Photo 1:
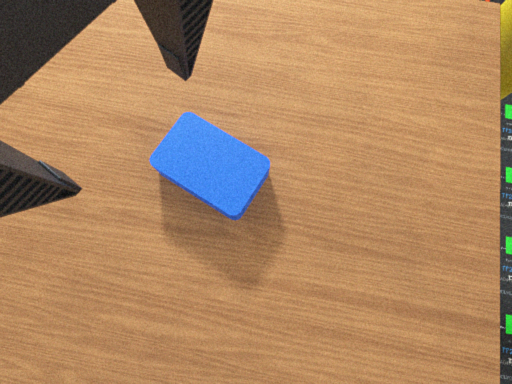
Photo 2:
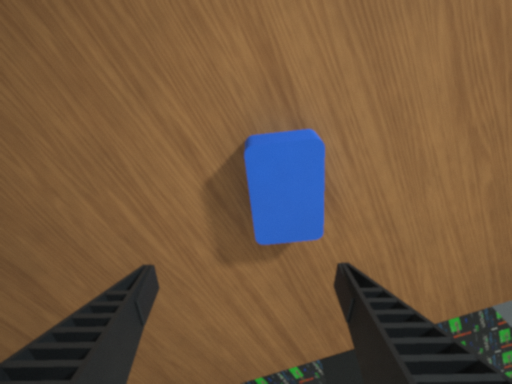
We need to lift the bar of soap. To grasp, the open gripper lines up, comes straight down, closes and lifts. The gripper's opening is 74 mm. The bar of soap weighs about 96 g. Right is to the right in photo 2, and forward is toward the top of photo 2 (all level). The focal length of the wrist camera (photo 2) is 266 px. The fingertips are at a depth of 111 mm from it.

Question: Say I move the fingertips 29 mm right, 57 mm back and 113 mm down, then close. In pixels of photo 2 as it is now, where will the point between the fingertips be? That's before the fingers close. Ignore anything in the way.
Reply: (282, 228)

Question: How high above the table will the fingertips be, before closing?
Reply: 5 mm

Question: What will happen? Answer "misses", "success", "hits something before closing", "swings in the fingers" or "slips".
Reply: success

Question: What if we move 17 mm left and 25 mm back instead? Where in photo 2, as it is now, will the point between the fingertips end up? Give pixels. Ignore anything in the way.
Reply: (210, 315)

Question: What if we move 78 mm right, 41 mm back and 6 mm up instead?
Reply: (412, 346)
